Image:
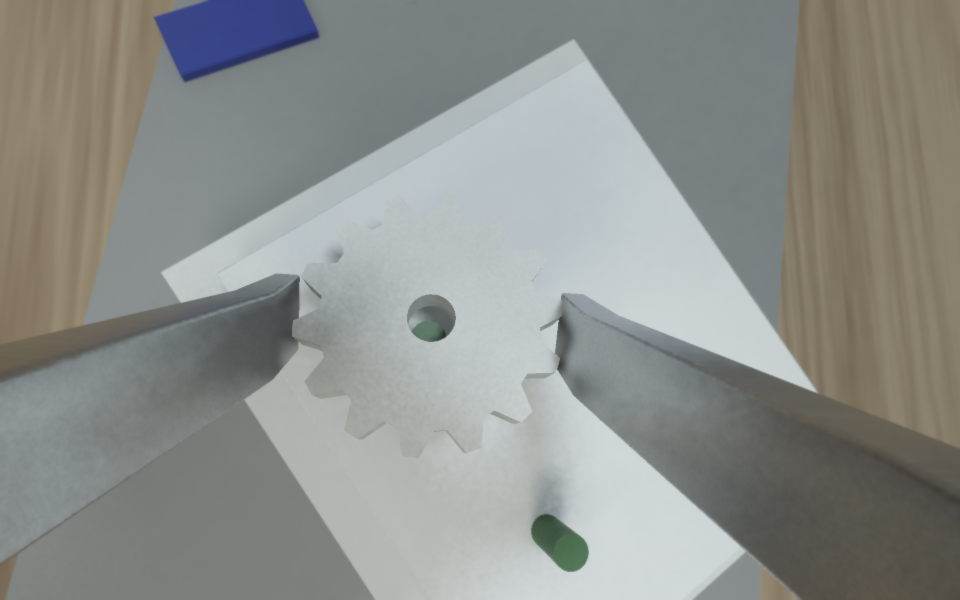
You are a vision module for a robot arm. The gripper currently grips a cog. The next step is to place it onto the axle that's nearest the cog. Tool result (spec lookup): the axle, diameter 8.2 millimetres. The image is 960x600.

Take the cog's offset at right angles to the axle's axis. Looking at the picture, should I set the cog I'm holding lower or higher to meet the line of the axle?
lower

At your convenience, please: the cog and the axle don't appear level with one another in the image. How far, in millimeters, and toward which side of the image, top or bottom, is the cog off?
Toward the top, 2.2 mm

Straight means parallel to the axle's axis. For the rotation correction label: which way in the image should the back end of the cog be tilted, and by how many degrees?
Right, 4°

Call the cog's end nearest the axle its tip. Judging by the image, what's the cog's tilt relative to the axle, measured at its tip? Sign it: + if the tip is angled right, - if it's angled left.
4°

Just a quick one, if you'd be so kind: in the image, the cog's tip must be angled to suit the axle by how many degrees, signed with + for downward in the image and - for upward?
-5°

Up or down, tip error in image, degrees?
Down 5°

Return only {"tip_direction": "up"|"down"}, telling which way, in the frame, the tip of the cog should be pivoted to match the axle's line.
{"tip_direction": "up"}
